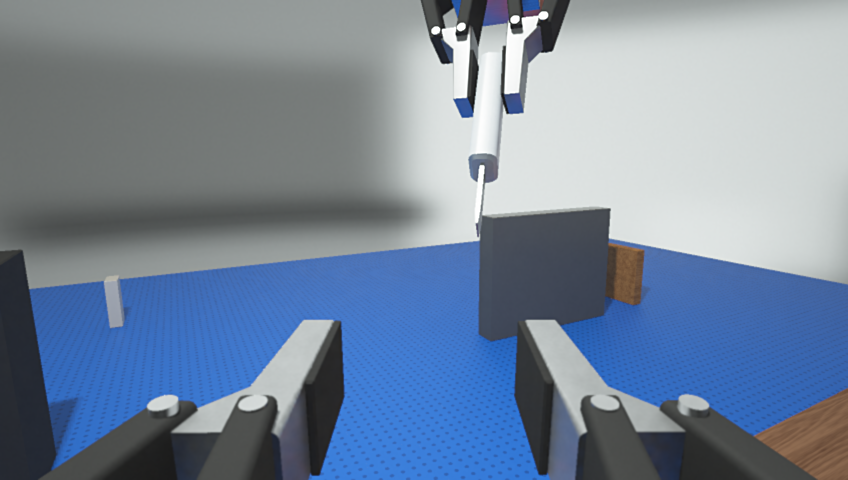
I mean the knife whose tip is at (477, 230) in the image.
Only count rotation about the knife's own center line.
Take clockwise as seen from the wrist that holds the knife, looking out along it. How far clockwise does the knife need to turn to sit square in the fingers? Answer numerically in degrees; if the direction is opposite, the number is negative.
+6.8

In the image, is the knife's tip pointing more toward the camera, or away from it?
Toward

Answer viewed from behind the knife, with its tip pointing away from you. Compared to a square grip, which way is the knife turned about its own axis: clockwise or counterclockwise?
Counterclockwise
